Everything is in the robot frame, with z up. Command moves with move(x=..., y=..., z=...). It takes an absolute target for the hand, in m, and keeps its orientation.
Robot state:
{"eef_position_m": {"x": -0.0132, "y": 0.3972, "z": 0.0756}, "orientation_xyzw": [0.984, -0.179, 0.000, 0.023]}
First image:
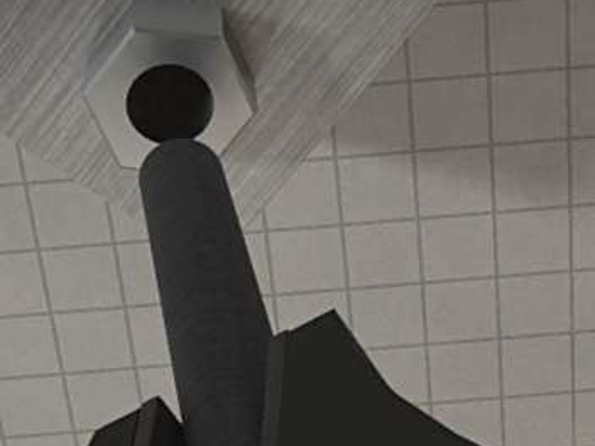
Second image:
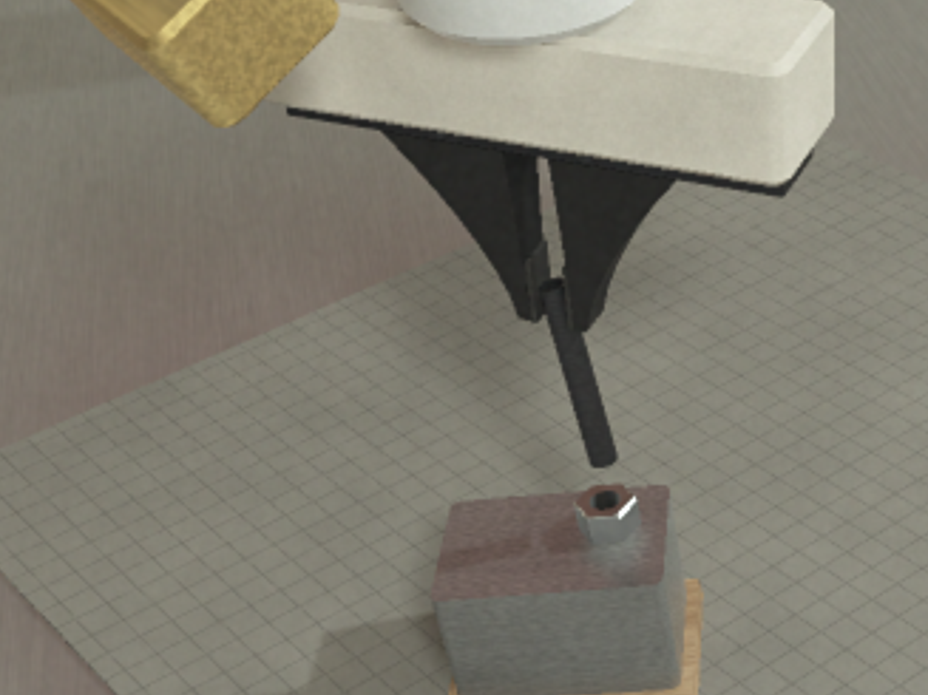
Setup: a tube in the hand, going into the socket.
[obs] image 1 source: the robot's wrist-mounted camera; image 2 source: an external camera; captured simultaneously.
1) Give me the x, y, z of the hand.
{"x": -0.0132, "y": 0.3972, "z": 0.0756}
